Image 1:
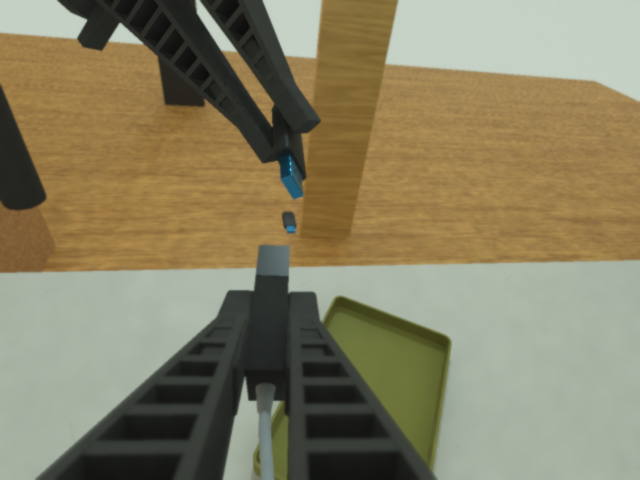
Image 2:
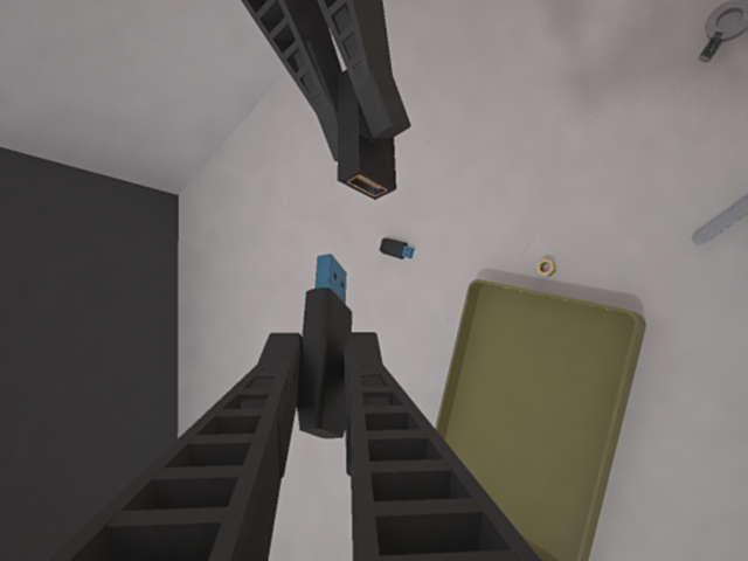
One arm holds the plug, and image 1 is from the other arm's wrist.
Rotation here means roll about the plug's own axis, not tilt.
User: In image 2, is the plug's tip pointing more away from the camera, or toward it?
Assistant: Away

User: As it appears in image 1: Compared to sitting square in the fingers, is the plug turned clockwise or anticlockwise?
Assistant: Clockwise
